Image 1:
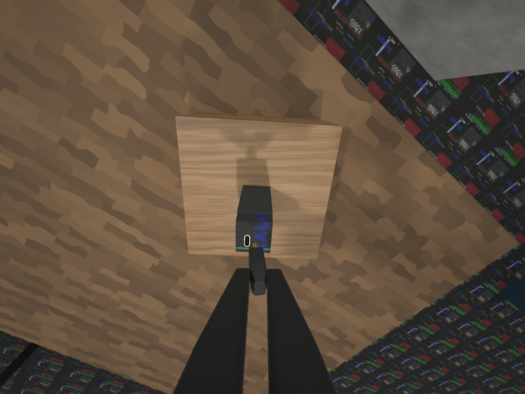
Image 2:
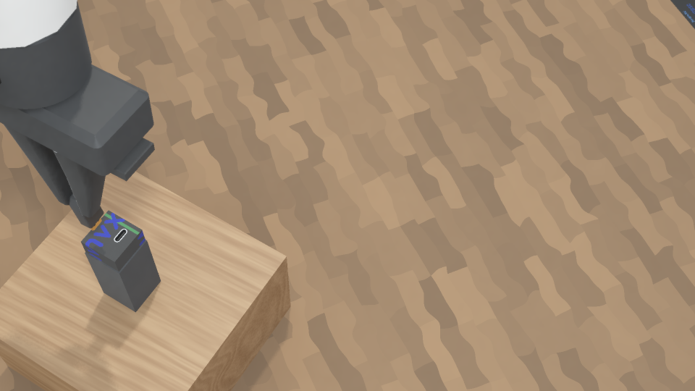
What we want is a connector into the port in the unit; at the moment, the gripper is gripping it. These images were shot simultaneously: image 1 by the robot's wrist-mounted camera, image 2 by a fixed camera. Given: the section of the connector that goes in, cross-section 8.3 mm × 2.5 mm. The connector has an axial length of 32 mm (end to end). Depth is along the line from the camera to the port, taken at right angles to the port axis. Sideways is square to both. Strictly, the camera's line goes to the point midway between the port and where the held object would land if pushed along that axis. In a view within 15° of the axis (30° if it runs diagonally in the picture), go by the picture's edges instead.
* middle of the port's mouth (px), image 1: (247, 240)
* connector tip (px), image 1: (254, 248)
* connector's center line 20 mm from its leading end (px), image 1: (257, 270)
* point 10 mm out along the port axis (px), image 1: (246, 249)
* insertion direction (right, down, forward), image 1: [0.00, -0.40, 0.92]
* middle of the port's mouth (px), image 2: (120, 235)
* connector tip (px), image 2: (96, 224)
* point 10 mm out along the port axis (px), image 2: (117, 227)
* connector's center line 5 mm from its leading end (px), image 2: (93, 220)
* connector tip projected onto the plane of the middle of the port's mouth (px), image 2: (103, 241)
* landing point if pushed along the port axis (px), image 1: (255, 230)
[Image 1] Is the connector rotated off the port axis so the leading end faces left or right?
left
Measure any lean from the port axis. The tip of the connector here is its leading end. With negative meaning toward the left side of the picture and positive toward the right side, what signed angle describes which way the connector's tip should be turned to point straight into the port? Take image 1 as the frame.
+6°
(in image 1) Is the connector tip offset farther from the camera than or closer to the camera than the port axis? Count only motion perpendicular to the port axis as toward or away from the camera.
closer
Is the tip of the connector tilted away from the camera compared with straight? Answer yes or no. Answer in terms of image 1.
yes
